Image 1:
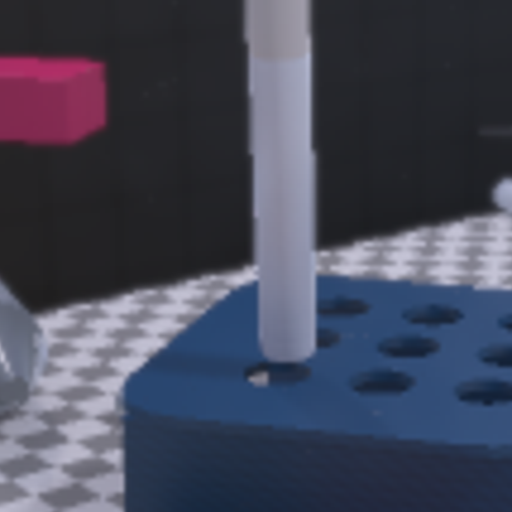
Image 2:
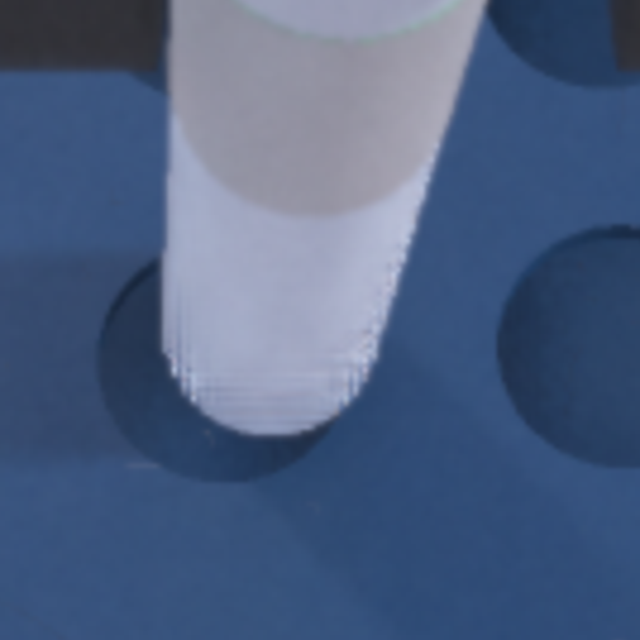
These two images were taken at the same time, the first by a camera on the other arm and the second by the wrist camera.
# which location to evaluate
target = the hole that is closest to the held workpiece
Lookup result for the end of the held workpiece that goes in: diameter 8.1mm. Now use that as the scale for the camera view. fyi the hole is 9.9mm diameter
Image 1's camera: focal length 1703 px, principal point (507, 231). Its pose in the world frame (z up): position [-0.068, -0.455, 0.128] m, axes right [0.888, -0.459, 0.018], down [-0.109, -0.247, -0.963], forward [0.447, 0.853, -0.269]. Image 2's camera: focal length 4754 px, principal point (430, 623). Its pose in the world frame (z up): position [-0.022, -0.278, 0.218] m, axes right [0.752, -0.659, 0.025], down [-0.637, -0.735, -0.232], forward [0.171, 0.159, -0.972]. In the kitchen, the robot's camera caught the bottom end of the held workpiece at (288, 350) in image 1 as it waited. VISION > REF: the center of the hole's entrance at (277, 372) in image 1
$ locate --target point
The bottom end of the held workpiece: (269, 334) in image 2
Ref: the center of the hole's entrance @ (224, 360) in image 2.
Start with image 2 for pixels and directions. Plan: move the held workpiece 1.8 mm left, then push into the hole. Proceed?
Not yet. Swing the held workpiece's tail end 7° away from the camera, pivoting on its bottom. Then make that move, and slide it straight in.
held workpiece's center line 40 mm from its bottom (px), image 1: (280, 81)
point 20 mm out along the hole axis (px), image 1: (274, 238)
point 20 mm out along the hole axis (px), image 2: (214, 195)
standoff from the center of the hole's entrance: 3.6 mm
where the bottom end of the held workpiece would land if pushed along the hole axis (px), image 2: (270, 360)
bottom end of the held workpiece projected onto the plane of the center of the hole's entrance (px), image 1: (288, 374)
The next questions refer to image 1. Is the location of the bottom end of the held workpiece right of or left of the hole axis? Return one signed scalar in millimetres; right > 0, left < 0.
1.7
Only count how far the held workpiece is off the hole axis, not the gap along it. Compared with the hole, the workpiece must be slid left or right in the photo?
Left
